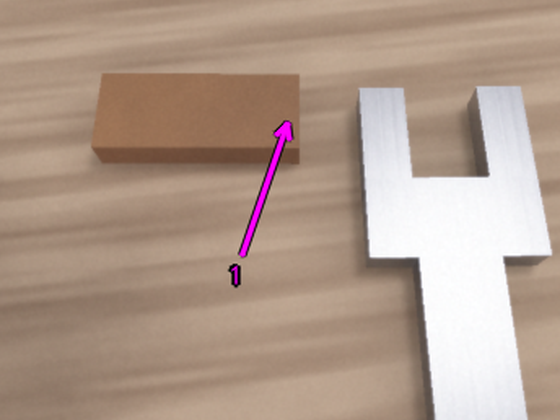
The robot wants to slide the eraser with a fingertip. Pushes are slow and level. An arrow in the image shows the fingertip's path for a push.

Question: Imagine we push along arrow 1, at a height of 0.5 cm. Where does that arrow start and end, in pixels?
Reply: From (242, 254) to (287, 124)

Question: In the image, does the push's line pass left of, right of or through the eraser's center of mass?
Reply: Right of it

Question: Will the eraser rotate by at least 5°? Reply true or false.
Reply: true
